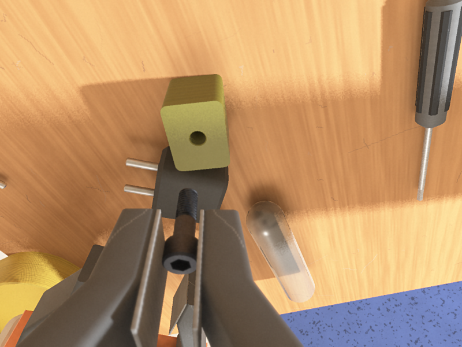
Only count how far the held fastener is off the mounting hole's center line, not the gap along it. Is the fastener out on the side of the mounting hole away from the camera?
No
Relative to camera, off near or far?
Near
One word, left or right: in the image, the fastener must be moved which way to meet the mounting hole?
right
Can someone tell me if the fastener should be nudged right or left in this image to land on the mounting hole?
It should be nudged right.
